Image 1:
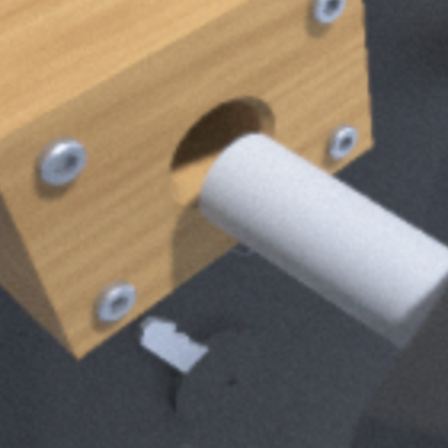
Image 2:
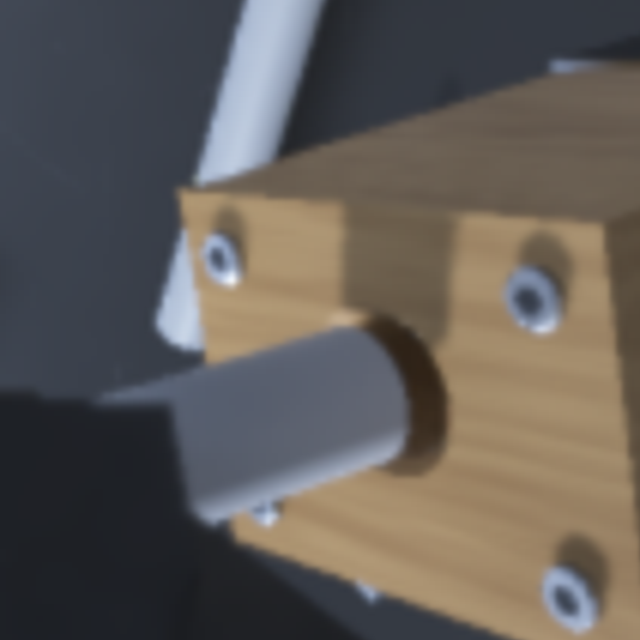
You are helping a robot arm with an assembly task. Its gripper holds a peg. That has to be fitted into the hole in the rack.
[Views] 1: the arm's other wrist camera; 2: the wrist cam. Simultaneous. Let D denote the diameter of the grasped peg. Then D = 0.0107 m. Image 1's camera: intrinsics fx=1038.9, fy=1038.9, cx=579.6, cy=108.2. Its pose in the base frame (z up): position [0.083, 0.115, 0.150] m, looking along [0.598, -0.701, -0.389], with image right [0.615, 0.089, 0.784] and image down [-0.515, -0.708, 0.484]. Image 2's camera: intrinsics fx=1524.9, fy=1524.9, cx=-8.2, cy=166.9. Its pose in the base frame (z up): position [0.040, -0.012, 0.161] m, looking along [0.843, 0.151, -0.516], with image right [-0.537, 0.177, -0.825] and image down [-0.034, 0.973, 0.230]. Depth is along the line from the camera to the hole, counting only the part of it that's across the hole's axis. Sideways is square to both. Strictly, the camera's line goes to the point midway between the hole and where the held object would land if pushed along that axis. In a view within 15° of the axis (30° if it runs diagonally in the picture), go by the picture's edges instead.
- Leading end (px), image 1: (237, 177)
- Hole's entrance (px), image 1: (224, 152)
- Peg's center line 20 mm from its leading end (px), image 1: (381, 270)
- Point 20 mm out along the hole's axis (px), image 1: (351, 251)
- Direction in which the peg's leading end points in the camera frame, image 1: [-0.84, -0.45, 0.30]
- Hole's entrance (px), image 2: (380, 391)
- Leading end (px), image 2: (359, 393)
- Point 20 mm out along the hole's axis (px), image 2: (188, 476)
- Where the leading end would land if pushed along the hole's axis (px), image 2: (387, 381)
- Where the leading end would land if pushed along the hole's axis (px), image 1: (219, 163)
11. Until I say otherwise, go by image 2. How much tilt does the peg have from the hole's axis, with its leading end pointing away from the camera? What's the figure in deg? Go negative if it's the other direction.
-4
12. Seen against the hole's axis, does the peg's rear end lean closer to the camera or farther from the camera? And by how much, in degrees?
Farther, 4°
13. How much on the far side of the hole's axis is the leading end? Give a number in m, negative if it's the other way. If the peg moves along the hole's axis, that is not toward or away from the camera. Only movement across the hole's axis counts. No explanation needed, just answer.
-0.0012
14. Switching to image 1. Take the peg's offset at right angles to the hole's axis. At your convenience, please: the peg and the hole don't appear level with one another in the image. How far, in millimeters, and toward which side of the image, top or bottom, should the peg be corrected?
Toward the top, 1.2 mm
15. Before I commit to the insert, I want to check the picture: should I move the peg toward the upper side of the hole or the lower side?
Move it toward the upper side in the picture.
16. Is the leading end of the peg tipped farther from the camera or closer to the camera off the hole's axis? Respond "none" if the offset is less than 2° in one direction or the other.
Closer
